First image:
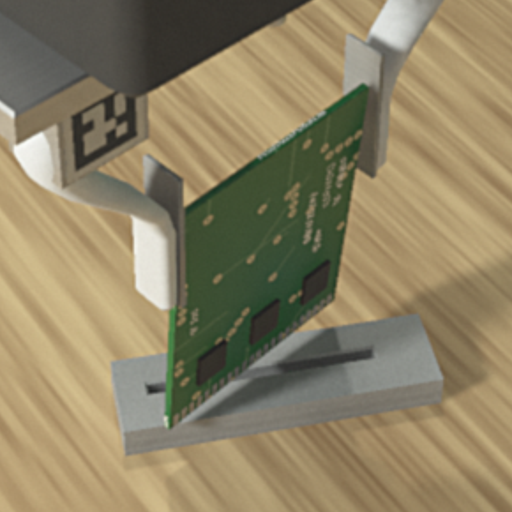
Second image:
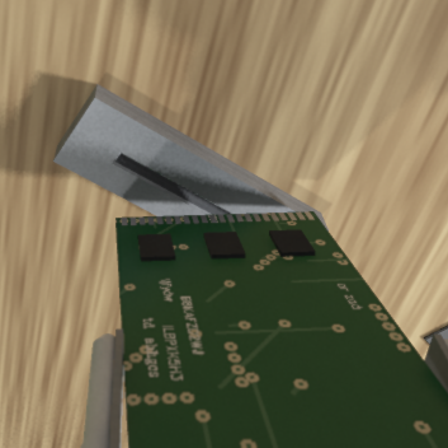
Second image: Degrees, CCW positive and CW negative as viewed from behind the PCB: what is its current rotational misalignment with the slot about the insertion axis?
32.4°

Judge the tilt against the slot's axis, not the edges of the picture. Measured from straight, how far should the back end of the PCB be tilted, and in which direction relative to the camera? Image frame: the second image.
7.9°, away from the camera

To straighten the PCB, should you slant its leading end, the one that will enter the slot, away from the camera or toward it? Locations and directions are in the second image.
toward

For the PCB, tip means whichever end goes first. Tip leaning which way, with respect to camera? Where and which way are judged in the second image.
Away from the camera.

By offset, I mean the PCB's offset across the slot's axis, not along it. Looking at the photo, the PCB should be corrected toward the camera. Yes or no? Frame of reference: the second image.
Yes

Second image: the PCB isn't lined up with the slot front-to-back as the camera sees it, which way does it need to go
forward, toward the camera

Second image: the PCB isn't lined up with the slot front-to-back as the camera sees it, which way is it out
back, away from the camera

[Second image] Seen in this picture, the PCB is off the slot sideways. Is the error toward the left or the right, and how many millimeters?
Toward the right, 2.3 mm

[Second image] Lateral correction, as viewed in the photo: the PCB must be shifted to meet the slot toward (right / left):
Left

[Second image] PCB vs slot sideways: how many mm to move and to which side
2.3 mm, left

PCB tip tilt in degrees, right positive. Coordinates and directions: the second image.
-5.9

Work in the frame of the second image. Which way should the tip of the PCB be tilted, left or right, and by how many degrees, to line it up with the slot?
Right, 5.9 degrees
